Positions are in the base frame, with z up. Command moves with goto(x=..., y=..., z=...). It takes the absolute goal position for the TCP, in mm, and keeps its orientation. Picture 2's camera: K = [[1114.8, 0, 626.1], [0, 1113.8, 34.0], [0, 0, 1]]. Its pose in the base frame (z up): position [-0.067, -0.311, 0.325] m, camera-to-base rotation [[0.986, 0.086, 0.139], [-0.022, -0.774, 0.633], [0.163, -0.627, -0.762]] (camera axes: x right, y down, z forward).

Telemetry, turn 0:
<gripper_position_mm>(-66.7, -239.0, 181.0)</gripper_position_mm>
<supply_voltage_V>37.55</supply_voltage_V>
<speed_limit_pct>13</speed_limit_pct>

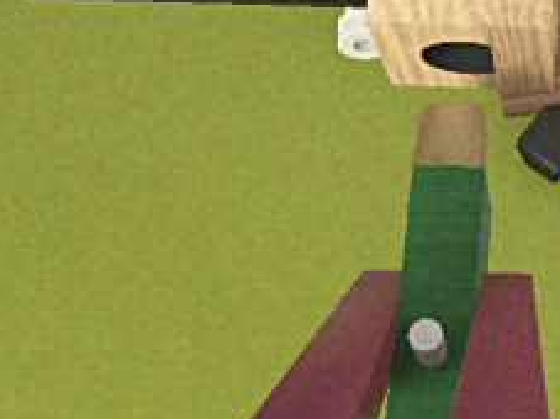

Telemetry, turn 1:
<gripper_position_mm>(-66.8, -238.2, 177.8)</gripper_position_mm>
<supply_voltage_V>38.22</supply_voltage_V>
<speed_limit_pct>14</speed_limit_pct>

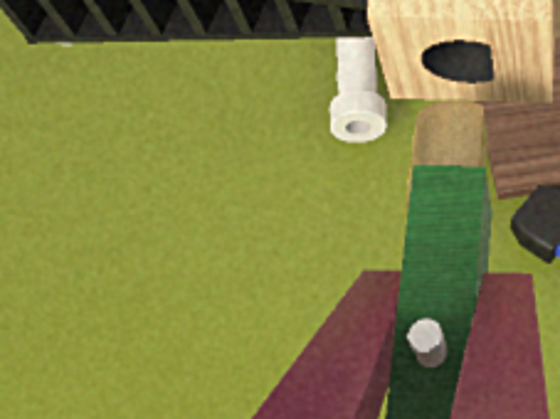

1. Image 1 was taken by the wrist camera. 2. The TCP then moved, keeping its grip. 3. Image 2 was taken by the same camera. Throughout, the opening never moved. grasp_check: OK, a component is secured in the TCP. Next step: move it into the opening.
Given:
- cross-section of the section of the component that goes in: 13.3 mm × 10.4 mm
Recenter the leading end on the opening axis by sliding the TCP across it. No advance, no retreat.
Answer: goto(x=-66.8, y=-238.1, z=177.4)
